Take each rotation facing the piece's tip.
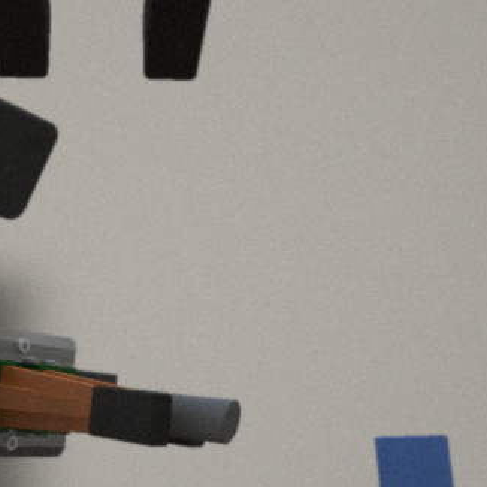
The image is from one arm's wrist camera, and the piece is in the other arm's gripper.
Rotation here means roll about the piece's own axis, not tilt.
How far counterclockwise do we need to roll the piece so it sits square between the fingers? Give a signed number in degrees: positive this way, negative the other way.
25
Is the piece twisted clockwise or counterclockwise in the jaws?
clockwise
